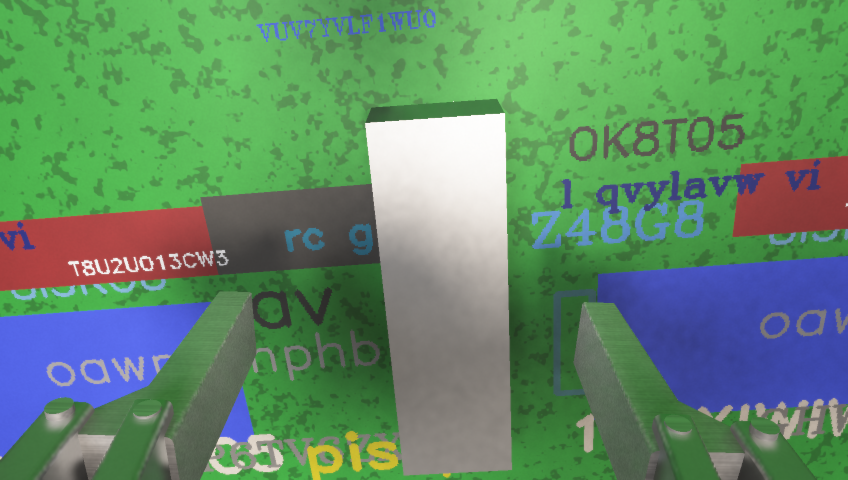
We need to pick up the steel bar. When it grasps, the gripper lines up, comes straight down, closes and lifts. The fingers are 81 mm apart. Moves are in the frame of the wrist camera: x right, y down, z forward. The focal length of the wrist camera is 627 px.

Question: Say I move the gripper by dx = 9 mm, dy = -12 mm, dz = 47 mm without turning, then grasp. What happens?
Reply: It's held firmly, and lifts cleanly.

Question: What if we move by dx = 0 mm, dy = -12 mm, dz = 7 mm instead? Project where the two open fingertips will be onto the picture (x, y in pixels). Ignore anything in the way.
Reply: (261, 274) and (571, 283)

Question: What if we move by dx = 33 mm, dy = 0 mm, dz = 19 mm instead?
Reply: (391, 315) and (680, 323)

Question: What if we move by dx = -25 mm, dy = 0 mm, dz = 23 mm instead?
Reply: (186, 313) and (469, 322)

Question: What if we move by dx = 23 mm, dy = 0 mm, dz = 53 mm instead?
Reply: (366, 303) and (608, 310)
